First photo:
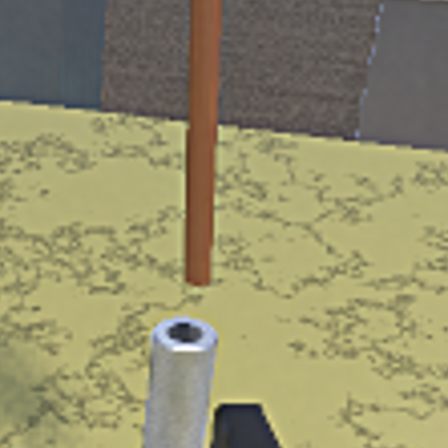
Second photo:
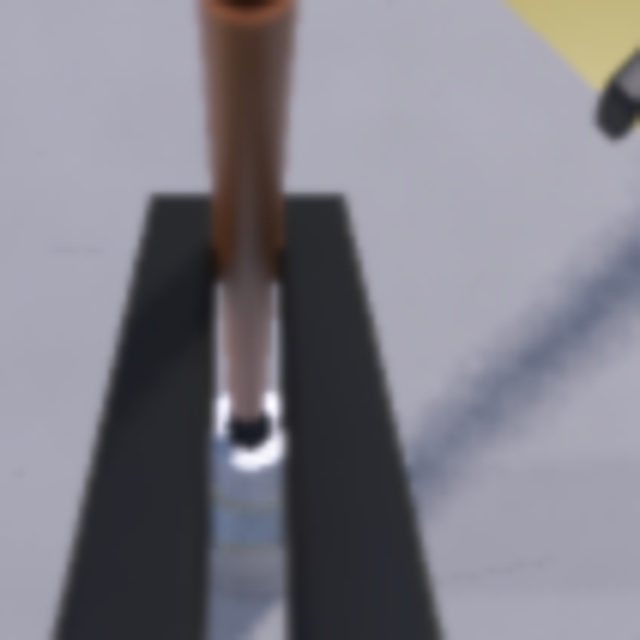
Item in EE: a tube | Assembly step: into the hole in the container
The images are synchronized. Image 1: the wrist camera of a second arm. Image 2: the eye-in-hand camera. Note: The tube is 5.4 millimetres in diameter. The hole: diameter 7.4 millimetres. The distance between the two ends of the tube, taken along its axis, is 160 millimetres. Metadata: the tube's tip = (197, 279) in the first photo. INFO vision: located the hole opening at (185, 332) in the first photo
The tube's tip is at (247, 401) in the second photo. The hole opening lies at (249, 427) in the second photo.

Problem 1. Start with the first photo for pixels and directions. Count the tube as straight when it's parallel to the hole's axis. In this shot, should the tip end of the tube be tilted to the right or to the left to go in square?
It should be tilted to the left.
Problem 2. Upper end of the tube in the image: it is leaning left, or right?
left
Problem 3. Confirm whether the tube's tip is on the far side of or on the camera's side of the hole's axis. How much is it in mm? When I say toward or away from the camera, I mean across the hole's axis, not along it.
0.3 mm to the camera's side
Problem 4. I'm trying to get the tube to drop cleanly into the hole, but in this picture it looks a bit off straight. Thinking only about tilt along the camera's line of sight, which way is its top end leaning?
Away from the camera
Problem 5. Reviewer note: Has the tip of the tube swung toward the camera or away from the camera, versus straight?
The tip has swung 3° toward the camera.
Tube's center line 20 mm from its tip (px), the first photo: (200, 179)
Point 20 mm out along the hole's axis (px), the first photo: (195, 241)
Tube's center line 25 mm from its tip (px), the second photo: (247, 374)
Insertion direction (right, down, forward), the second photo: [0.00, 0.32, 0.95]
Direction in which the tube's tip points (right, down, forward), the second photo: [0.00, 0.23, 0.97]
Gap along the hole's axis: 12.1 mm
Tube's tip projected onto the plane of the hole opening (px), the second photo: (247, 419)
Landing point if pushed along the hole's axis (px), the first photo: (191, 334)
